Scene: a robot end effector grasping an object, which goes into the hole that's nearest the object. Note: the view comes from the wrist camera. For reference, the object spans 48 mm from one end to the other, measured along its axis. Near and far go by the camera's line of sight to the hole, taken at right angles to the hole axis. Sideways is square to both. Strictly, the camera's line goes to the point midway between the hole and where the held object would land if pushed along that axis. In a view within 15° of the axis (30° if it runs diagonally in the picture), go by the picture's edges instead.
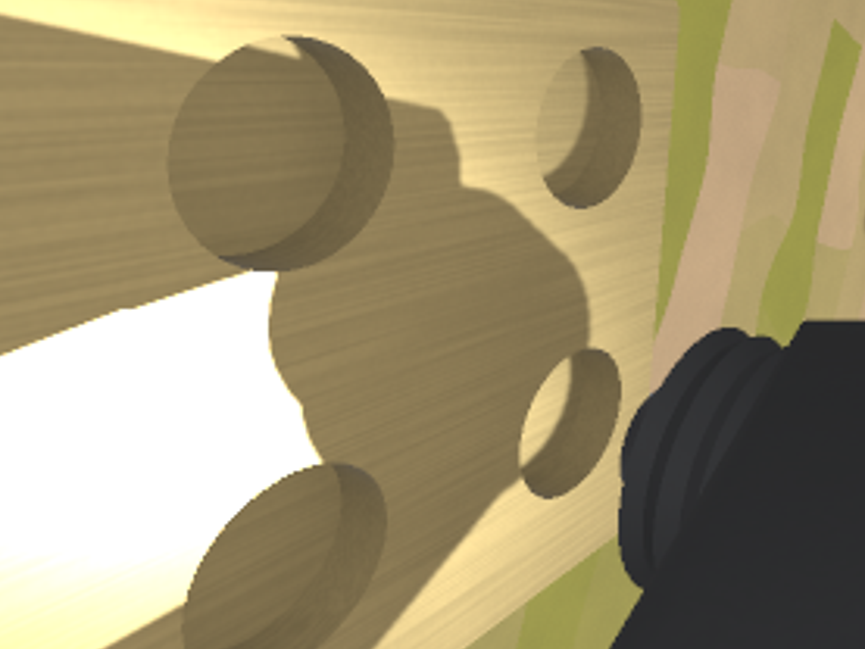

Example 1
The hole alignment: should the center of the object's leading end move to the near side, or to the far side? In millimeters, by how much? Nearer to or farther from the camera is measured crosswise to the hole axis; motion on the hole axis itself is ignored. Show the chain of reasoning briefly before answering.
Tip at (653, 439), hole at (574, 422)
Gap along the axis ≈ 15.4 mm
Pushed straight in, it lands at (557, 407)
Its miss has a component of 20.9 px to the near side
Scale that way ≈ 4.22 px/mm
Offset = 20.9 / 4.22 = 5.0 mm
=> far side, 5.0 mm
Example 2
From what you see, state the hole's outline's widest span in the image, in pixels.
160 px
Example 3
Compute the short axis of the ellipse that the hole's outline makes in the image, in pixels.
86 px
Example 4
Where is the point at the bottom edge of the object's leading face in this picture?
(632, 493)
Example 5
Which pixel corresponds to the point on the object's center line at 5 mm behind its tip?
(686, 451)
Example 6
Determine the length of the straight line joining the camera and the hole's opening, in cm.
13.3 cm
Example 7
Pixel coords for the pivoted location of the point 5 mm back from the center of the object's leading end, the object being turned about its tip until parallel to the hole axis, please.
(686, 451)
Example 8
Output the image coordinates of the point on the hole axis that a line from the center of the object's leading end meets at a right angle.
(667, 454)
